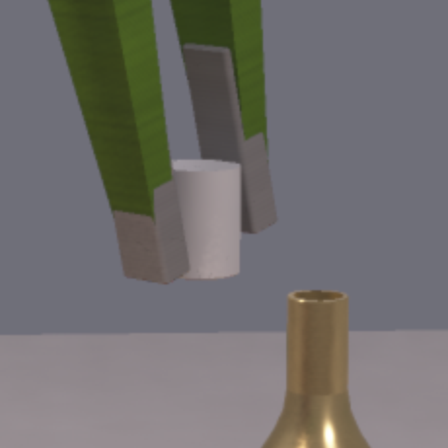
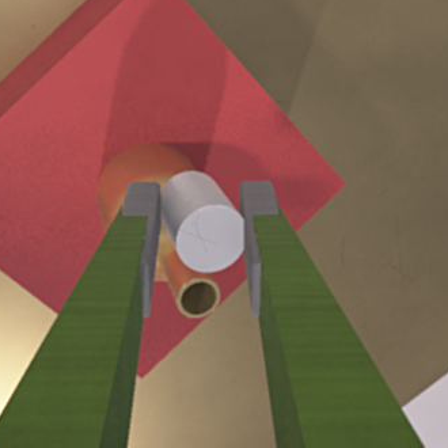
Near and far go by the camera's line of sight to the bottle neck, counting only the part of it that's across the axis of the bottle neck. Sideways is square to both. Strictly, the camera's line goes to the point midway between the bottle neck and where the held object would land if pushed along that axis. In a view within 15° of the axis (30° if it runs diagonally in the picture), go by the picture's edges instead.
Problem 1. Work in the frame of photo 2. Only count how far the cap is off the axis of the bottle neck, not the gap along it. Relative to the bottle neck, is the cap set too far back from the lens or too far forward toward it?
Too far forward toward the lens, 27.6 mm.
